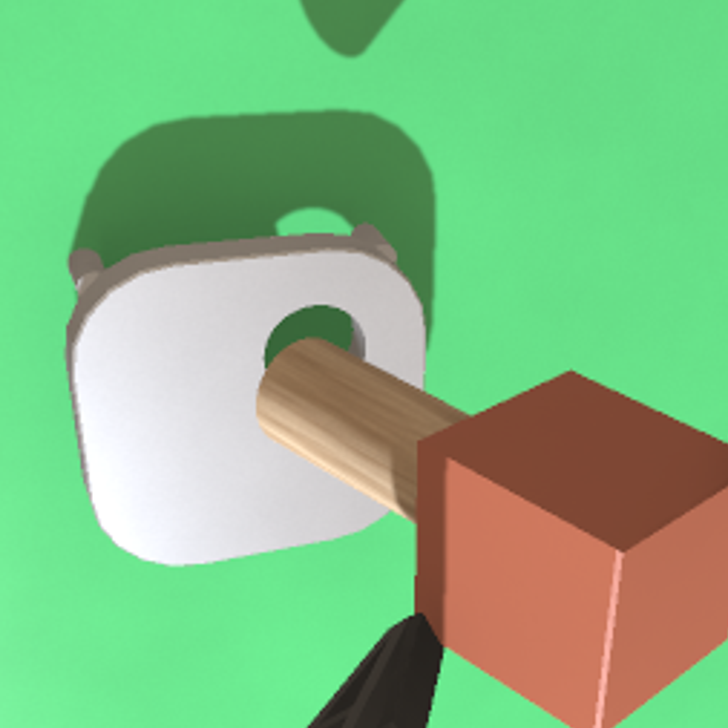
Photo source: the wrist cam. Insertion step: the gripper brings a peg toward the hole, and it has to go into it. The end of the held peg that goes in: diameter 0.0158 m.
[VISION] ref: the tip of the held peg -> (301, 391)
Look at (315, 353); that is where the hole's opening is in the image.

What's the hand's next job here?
Tilt the peg's back end 24 degrees left, pivoting on its tip. Shift the peg 8.4 mm right and 8.3 mm toward the bottom of the picture. Then slide it straight in.
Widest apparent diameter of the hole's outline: 105 px
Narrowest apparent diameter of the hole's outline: 91 px
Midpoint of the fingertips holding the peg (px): (584, 540)
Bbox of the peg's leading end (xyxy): [255, 338, 343, 443]
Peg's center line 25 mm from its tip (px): (427, 460)
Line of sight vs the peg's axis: 47 degrees
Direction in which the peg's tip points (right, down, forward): [-0.76, -0.42, 0.49]
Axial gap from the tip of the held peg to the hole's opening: 24.4 mm
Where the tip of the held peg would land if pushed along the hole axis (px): (255, 317)
